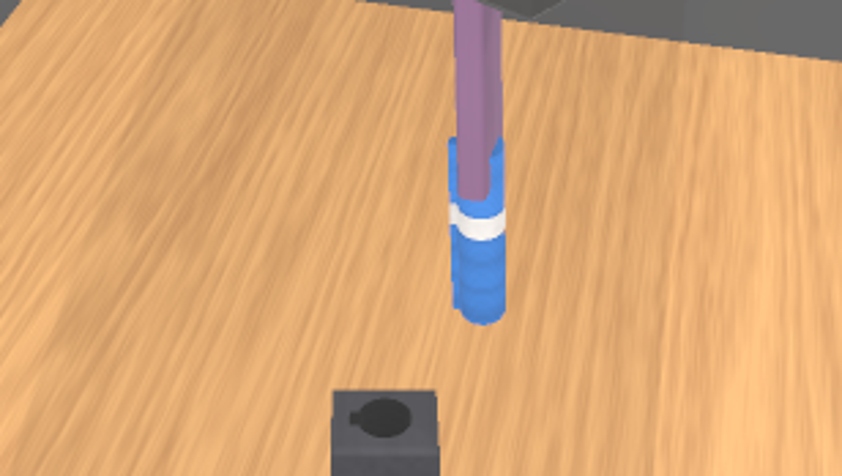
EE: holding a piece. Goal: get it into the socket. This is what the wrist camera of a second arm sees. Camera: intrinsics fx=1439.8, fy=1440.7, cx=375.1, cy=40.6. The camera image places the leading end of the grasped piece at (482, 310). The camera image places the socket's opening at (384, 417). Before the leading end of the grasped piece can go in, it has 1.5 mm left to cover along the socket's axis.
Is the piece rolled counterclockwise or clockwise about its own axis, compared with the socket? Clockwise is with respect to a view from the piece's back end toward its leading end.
Clockwise
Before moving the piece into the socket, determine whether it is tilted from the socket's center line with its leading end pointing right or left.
Right
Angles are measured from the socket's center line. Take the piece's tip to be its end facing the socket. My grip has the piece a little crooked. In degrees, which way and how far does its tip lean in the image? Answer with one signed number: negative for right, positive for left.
-2°
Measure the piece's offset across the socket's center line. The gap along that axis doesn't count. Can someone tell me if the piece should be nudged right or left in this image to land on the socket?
It should be nudged left.
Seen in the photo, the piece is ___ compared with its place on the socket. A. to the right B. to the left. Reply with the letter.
A
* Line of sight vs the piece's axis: 47 deg
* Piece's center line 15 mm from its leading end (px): (480, 160)
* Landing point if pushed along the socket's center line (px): (482, 324)
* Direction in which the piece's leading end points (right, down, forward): [0.05, 0.85, 0.53]
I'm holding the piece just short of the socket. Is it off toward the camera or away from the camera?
It's off away from the camera.
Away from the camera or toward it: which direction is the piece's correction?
Toward the camera.
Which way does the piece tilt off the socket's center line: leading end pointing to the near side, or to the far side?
Far side
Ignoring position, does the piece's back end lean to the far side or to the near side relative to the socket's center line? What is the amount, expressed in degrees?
3 deg to the near side
